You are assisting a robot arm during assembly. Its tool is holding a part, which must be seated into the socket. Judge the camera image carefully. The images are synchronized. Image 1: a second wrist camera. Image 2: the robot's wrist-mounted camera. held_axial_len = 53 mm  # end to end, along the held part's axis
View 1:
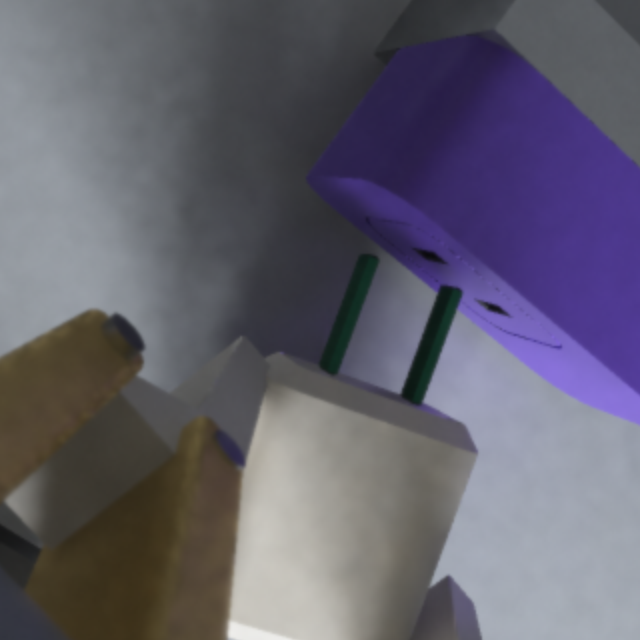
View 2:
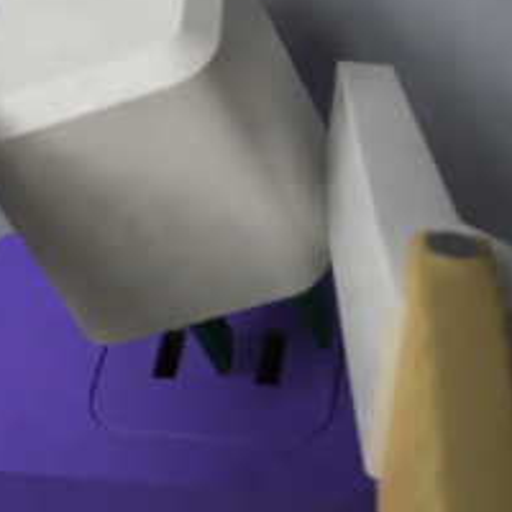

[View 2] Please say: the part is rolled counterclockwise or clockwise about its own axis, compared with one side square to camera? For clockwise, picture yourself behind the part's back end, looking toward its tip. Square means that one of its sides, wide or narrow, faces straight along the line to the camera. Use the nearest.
Clockwise
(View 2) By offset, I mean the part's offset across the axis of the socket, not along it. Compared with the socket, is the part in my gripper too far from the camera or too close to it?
It's too close to the camera.
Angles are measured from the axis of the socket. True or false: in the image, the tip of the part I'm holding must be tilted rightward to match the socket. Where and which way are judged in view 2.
False
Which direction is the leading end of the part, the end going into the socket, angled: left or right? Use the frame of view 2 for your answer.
right
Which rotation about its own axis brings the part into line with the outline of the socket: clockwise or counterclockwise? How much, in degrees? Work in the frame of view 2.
Clockwise, 9°
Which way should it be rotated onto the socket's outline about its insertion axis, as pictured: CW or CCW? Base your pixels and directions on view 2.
CW
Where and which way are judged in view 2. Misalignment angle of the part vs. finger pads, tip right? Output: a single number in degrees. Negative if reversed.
29
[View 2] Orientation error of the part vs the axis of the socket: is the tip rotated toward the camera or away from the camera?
Toward
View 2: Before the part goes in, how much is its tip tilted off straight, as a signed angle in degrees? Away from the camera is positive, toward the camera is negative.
-5°
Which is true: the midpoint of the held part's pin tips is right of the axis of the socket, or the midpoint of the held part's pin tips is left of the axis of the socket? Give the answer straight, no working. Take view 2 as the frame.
Right
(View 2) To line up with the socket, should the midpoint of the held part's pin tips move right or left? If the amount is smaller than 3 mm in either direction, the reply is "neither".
Left
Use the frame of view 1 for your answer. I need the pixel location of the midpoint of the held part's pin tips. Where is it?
(411, 271)
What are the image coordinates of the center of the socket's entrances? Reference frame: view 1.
(461, 282)
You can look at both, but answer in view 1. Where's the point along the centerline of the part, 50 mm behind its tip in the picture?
(286, 609)
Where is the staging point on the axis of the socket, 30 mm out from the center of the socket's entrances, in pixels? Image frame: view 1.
(339, 456)
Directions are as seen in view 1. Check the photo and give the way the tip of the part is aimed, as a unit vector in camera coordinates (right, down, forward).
[0.35, -0.94, 0.01]
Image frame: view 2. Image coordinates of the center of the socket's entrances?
(220, 355)
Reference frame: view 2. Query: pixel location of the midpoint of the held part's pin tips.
(276, 343)
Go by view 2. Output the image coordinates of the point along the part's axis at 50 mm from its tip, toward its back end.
(92, 30)
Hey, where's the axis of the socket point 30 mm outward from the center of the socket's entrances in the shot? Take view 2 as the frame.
(184, 175)
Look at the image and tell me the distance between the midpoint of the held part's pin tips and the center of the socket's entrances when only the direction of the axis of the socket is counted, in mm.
3.4 mm
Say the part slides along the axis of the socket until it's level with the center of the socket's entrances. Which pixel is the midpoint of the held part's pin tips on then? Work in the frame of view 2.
(280, 362)
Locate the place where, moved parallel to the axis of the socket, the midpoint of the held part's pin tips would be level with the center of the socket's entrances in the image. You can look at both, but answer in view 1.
(425, 251)
